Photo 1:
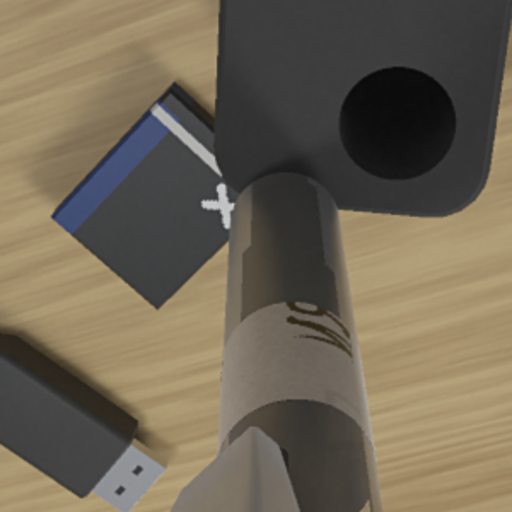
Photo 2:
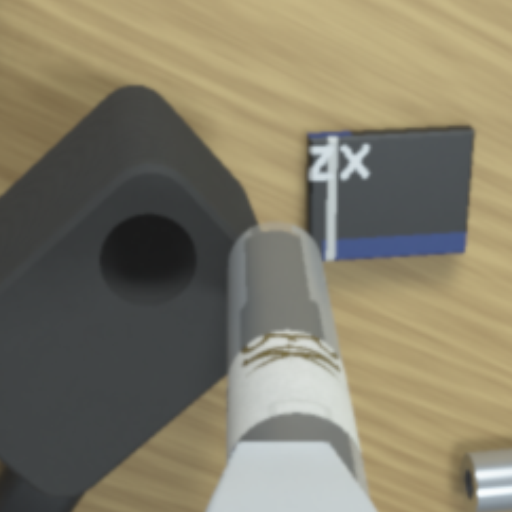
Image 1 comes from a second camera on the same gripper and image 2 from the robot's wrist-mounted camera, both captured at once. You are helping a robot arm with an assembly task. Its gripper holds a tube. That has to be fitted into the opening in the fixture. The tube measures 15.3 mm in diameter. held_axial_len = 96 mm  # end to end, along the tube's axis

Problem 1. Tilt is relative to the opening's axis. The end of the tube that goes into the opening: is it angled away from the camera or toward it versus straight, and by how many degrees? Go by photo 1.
Away from the camera, 4°
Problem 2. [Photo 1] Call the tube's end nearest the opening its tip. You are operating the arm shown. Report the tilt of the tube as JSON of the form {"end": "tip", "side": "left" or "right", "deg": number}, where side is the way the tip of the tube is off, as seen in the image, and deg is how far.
{"end": "tip", "side": "left", "deg": 6}
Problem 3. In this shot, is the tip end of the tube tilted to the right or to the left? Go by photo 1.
It's tilted to the left.
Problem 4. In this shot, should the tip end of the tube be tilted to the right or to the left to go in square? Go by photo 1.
It should be tilted to the right.
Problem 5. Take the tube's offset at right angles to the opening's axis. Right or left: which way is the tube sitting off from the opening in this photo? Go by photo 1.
left
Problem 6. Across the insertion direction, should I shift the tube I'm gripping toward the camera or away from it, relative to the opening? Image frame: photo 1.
I should shift it toward the camera.
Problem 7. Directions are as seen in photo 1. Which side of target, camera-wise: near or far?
Far.
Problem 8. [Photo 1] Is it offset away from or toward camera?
Away
